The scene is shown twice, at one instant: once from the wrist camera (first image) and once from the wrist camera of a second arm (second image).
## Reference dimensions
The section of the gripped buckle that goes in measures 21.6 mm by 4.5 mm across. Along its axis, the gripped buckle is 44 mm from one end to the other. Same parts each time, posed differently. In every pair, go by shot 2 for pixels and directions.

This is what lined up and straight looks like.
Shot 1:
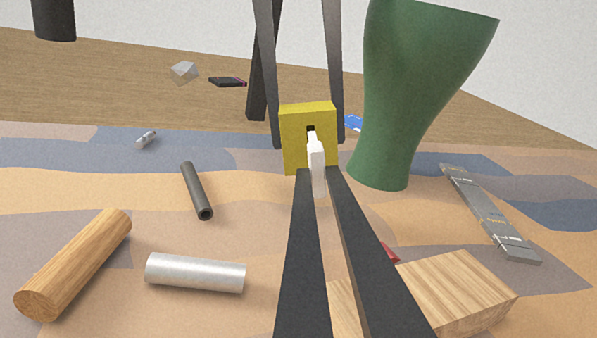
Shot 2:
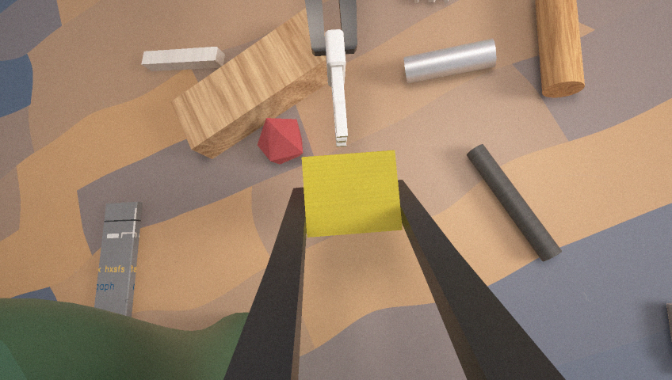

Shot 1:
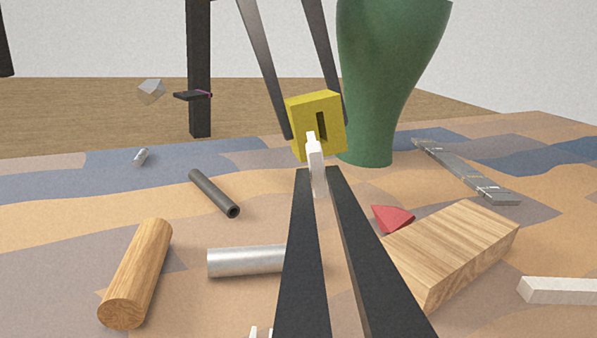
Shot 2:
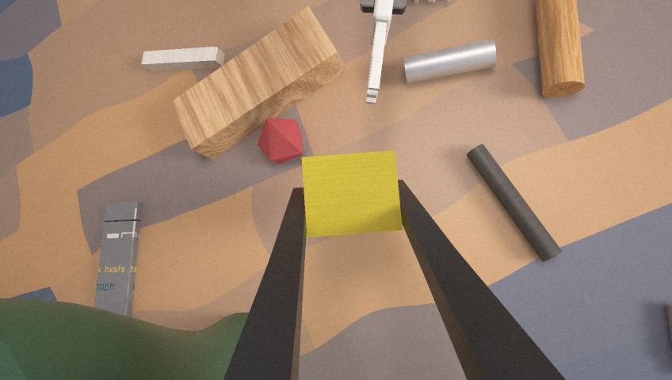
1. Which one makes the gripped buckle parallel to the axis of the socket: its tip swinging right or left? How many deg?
12° right
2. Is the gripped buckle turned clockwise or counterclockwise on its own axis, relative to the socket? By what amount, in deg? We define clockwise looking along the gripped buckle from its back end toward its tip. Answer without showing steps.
1° clockwise
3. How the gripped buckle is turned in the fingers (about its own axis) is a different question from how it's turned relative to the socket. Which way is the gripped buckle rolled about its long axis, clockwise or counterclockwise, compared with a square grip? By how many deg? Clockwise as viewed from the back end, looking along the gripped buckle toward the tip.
5° counterclockwise
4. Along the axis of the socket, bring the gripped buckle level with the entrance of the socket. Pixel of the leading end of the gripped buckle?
[377, 161]

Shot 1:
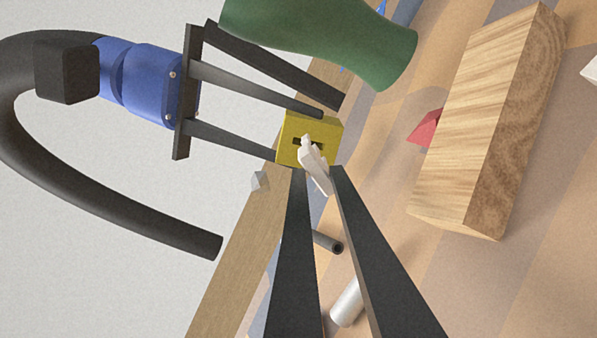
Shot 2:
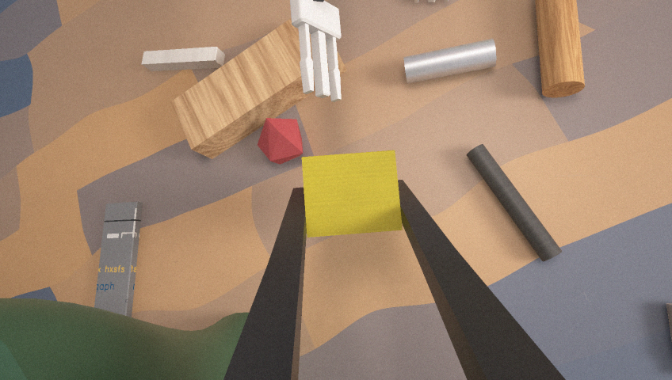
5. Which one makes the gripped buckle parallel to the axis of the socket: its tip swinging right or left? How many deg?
0°
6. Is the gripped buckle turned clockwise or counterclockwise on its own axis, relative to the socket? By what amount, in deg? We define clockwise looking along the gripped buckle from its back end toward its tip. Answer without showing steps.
41° clockwise
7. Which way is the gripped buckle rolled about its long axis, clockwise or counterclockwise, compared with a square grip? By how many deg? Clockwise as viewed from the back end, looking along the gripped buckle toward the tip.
31° counterclockwise
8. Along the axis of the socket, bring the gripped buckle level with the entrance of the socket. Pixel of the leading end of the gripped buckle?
[328, 164]

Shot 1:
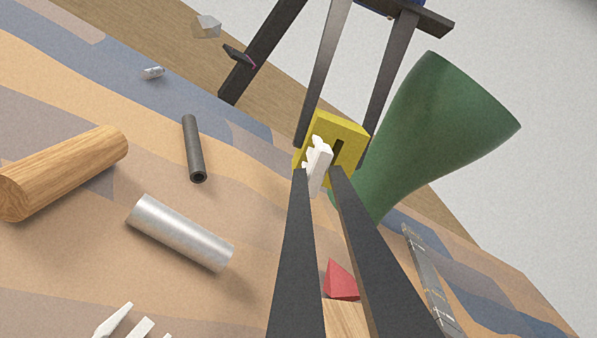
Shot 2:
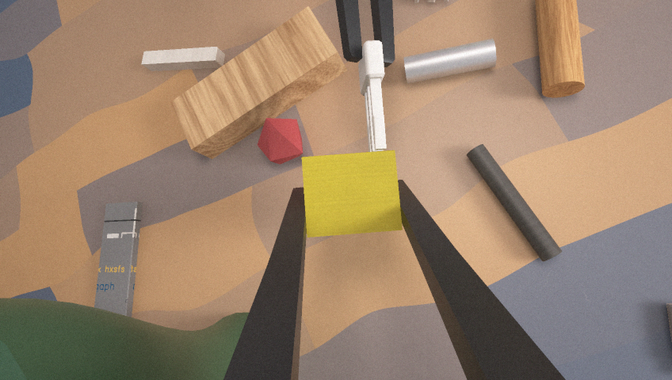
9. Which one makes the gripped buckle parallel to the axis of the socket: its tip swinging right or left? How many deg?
0°
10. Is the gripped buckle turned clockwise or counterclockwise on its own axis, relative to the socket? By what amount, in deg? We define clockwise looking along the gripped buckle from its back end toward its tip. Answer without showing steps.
2° counterclockwise
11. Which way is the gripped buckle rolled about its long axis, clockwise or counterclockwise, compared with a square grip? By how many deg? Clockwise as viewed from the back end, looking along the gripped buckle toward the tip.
25° clockwise
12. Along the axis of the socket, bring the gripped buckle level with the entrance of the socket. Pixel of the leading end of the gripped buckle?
[378, 160]

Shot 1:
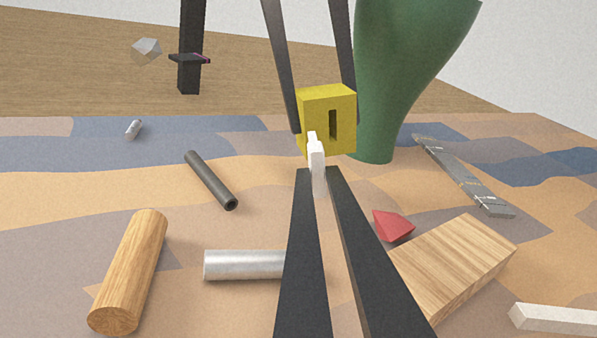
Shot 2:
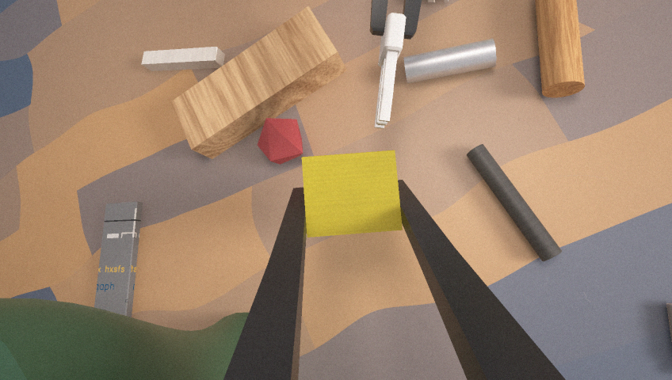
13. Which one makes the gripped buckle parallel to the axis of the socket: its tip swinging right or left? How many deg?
12° right
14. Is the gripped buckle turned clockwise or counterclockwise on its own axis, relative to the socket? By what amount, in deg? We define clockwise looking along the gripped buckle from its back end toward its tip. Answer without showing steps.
0°
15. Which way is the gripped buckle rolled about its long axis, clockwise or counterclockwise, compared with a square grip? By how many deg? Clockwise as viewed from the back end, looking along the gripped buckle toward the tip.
0°
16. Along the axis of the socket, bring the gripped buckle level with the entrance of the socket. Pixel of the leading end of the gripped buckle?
[384, 161]
